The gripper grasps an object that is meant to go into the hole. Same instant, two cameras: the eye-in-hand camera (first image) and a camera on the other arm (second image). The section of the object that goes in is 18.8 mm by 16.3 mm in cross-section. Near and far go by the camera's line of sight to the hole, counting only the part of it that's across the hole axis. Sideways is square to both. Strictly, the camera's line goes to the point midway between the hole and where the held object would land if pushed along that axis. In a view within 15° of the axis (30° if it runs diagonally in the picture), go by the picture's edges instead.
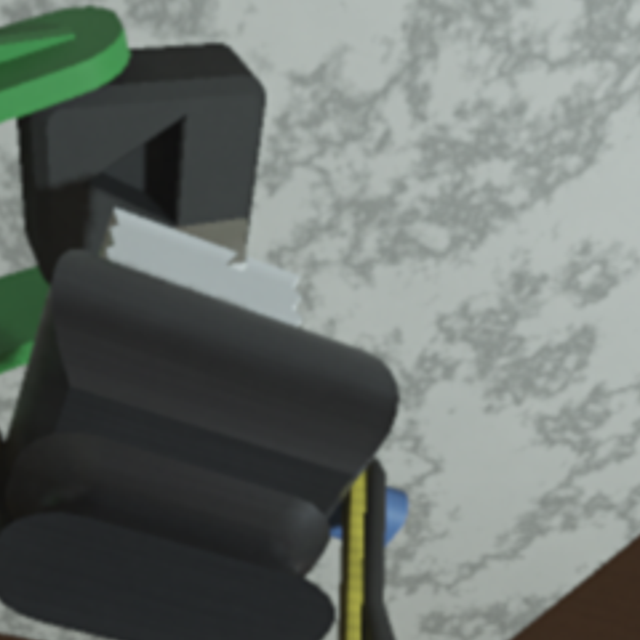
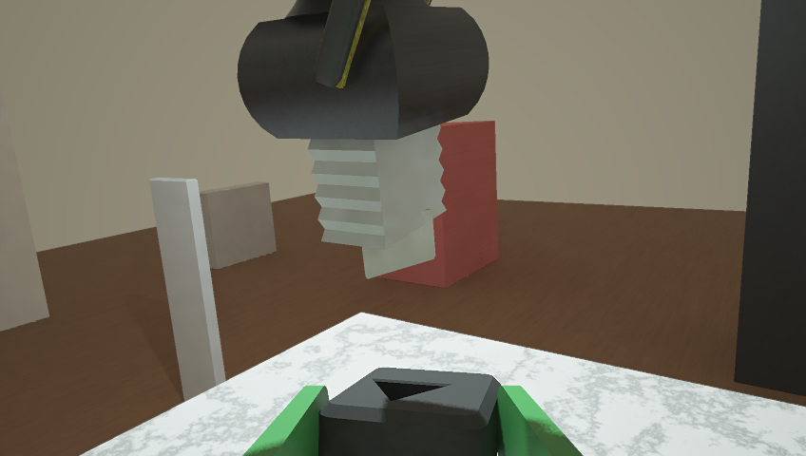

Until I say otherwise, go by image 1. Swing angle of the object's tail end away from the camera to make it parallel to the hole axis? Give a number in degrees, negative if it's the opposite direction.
12
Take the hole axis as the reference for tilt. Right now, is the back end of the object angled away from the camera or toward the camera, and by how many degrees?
Toward the camera, 12 degrees
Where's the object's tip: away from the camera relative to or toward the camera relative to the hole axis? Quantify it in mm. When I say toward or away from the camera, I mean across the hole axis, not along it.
toward, 4.0 mm
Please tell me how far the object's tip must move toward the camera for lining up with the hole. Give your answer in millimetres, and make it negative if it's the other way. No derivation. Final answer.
-4.0
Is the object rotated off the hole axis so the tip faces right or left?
right
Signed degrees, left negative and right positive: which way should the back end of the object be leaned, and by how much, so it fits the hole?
+18°
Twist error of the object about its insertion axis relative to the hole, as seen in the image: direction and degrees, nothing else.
clockwise 16°
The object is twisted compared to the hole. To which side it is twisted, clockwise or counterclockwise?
Clockwise
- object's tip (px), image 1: (191, 256)
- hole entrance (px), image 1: (149, 178)
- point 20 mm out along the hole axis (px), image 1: (184, 237)
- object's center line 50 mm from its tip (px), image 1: (172, 483)
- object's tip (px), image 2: (391, 262)
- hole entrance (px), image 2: (405, 387)
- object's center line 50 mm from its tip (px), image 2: (368, 45)
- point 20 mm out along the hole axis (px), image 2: (406, 304)
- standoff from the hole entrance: 30.4 mm
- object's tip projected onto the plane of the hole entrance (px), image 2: (389, 389)
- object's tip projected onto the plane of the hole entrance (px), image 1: (135, 162)
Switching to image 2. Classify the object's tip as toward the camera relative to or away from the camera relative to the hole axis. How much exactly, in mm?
toward, 1.7 mm
